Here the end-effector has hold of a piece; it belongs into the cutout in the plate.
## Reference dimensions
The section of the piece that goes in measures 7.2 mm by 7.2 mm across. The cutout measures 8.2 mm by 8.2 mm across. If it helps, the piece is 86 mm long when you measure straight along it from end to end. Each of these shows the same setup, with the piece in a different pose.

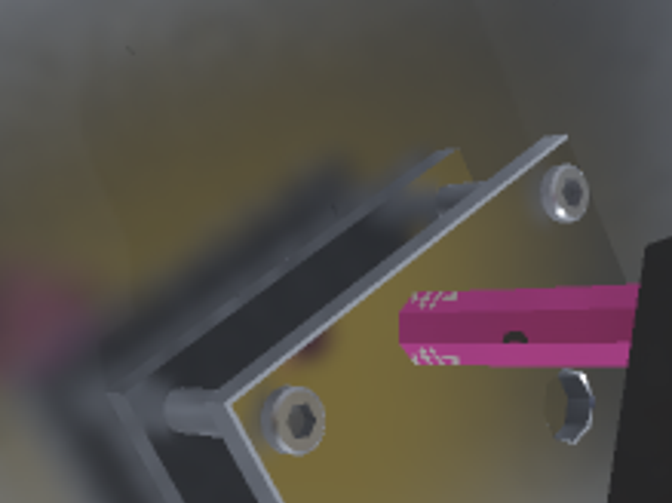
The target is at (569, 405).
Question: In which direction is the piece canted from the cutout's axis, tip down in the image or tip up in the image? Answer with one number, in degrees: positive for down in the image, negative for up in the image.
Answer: 0

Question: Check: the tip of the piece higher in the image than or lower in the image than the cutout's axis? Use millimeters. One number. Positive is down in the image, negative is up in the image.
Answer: -8

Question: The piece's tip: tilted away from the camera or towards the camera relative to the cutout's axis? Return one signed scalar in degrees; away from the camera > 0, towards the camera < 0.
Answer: 0

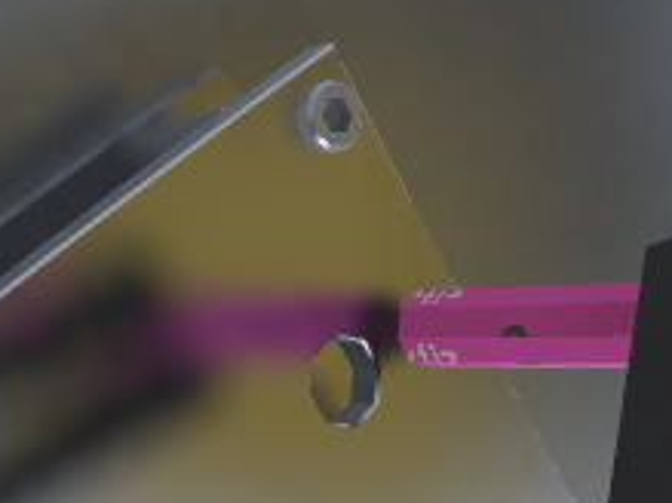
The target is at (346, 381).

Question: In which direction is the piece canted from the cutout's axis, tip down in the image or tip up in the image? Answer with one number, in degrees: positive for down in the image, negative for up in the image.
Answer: 0

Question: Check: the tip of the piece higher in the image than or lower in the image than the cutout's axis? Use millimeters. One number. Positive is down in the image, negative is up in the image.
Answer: -5

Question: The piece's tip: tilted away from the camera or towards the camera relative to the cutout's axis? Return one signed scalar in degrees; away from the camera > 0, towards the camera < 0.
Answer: 0

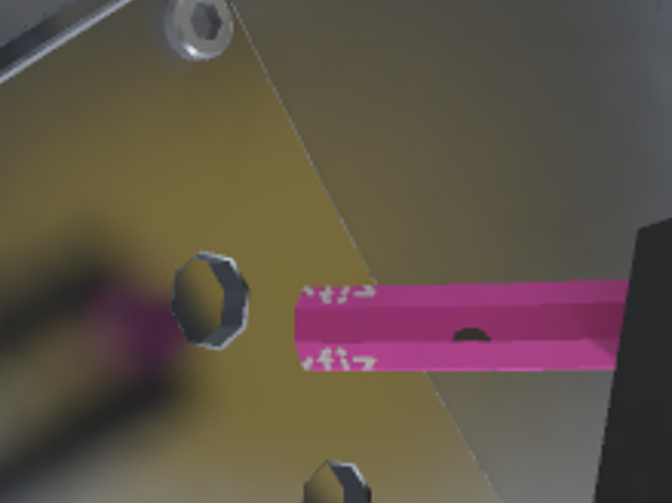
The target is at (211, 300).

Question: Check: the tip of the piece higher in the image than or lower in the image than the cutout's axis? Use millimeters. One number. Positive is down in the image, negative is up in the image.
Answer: 3

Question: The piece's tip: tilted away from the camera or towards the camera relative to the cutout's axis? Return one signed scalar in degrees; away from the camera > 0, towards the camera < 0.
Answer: -29

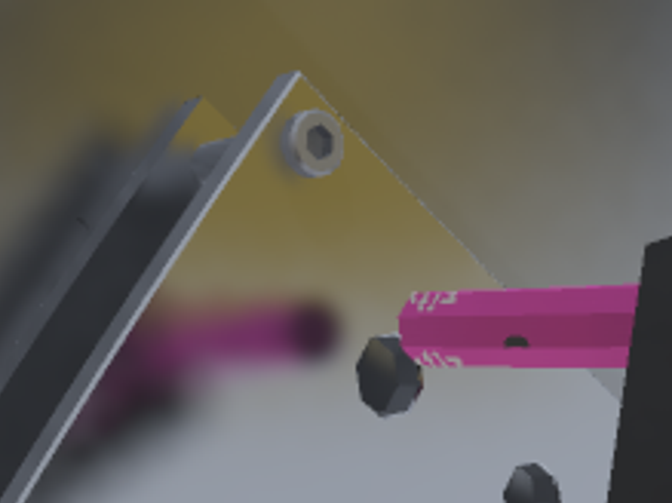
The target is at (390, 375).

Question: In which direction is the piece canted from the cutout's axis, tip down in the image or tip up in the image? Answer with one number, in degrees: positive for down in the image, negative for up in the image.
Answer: -2

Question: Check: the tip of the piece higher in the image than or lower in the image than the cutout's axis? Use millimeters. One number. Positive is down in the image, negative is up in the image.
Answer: -5

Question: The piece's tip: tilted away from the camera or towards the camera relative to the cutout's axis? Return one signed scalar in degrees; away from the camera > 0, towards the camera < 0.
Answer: -3

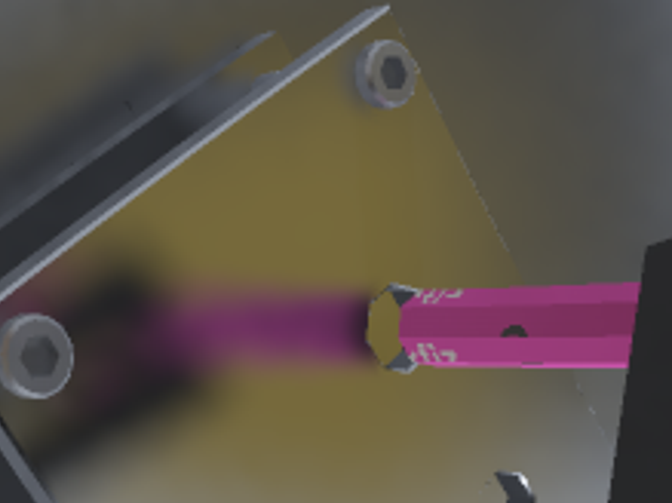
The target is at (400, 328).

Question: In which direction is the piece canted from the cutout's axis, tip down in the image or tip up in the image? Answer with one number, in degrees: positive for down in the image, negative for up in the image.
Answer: 0

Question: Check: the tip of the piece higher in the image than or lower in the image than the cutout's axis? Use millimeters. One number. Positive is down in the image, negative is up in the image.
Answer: 0

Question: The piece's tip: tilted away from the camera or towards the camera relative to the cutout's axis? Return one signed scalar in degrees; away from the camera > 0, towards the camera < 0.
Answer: 0

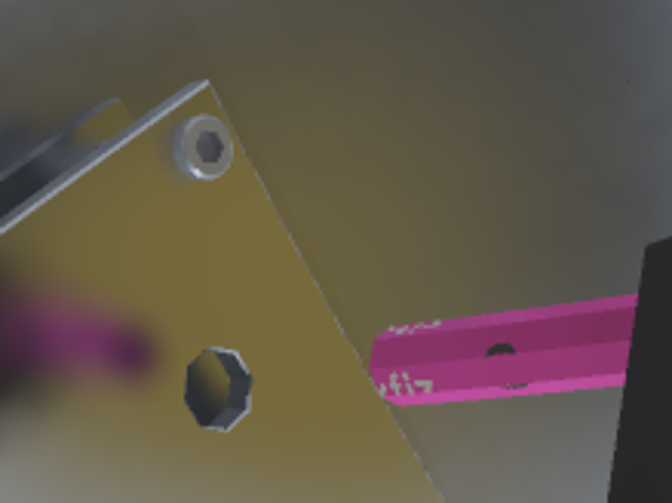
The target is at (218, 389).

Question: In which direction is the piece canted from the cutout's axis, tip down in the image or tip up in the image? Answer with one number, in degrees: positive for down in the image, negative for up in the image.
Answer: 6

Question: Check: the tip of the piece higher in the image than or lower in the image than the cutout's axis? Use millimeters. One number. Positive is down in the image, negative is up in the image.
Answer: -3

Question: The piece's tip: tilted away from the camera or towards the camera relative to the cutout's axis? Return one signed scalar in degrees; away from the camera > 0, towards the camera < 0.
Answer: -7

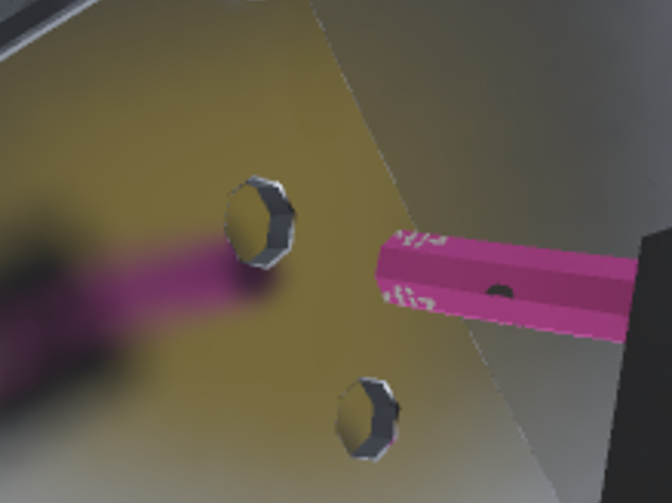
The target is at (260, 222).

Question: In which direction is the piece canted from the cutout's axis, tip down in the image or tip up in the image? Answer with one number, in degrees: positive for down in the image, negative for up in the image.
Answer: -6

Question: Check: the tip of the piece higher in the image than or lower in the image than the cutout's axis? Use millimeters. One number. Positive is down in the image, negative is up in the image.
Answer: 5

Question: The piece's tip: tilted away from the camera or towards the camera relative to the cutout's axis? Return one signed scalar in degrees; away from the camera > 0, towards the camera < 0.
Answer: -3

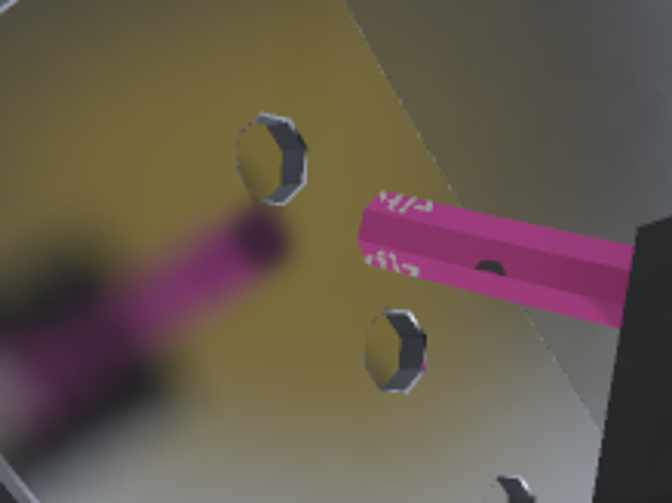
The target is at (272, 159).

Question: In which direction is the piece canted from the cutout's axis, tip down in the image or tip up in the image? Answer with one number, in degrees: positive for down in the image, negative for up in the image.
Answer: -14

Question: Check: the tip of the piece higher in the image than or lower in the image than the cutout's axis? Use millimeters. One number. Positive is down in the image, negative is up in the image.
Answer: 8

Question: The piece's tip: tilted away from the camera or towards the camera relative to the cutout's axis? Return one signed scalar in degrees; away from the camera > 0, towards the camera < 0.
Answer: -7
